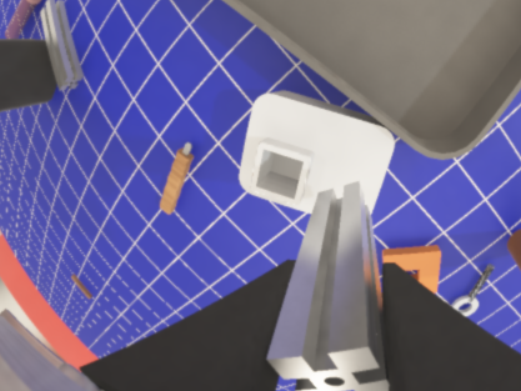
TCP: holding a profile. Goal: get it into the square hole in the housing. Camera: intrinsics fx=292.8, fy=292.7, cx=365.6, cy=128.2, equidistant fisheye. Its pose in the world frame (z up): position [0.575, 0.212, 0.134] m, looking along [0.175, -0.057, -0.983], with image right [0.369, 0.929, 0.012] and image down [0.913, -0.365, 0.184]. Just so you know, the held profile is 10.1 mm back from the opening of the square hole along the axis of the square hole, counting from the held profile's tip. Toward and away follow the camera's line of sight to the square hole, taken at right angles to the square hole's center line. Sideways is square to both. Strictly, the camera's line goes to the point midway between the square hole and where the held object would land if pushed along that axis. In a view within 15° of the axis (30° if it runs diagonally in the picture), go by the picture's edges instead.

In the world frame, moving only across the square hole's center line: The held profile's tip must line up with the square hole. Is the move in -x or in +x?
-x
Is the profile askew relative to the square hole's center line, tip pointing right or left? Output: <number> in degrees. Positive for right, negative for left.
0
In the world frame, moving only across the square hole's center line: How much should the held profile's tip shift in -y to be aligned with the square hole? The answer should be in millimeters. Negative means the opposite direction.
21.6
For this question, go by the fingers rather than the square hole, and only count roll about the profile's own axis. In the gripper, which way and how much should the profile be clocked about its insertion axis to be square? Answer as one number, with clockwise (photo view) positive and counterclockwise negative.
17°
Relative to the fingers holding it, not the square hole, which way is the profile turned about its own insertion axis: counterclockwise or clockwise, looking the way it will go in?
Counterclockwise
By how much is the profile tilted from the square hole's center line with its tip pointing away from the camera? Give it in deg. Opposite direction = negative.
2
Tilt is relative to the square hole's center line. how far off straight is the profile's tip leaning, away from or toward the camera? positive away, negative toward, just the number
+2°
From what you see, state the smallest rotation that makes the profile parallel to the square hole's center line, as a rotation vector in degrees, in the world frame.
[2, 1, 0]
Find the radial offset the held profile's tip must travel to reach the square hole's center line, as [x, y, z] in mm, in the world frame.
[-16.8, -21.6, 0.0]
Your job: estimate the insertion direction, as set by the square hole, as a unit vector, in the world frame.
[0.00, 0.00, -1.00]
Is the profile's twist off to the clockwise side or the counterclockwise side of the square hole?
counterclockwise
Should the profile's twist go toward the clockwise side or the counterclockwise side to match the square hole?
clockwise
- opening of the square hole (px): x=278, y=174
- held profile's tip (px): x=345, y=205
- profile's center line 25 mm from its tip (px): x=342, y=241
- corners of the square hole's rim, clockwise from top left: x=263, y=148, x=303, y=161, x=294, y=199, x=255, y=186
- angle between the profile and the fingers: 3°
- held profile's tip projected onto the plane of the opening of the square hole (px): x=346, y=194
